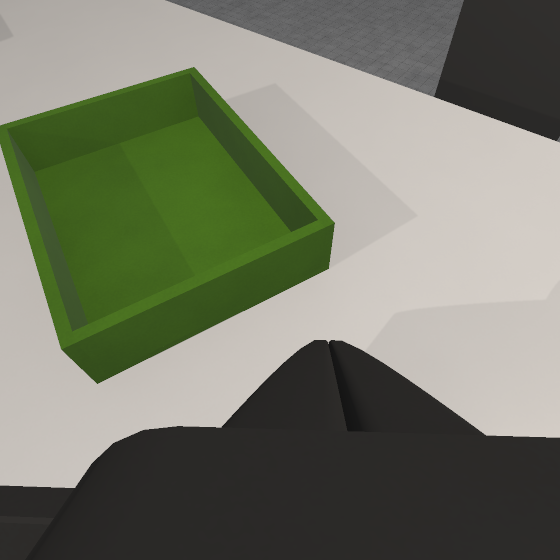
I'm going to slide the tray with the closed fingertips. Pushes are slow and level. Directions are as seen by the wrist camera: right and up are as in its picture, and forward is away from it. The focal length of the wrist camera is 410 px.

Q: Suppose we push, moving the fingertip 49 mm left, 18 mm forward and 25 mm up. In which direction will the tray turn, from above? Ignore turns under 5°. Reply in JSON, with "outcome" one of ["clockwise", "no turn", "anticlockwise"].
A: {"outcome": "clockwise"}

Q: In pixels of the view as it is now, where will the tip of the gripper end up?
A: (173, 277)
